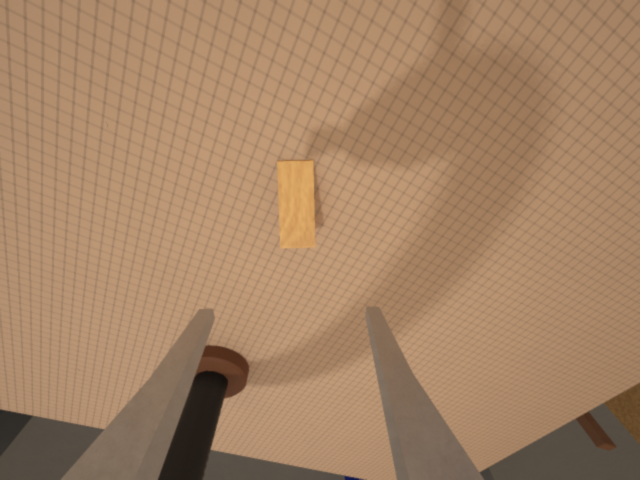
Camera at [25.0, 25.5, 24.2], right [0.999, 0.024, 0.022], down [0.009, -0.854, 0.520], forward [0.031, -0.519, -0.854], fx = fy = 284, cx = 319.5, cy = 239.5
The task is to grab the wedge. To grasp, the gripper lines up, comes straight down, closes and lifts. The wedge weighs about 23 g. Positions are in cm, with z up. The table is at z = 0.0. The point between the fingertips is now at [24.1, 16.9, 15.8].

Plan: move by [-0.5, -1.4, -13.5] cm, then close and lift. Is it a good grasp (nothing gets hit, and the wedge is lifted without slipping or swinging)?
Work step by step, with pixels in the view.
Open fingertips: [258, 205] and [332, 205]
Their height above the table: 2.3 cm
Way in: clear.
Between the pads: nothing. They close 0.4 cm short of it.
Answer: No

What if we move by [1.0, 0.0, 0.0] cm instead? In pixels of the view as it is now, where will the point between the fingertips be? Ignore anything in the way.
[314, 312]

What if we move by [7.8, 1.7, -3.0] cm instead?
[456, 240]

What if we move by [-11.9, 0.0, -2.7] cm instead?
[42, 270]

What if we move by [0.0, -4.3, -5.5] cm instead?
[297, 297]

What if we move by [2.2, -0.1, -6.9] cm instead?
[333, 232]

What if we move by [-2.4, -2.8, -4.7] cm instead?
[257, 288]

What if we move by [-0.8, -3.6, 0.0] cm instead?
[275, 366]

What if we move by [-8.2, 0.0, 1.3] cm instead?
[61, 337]
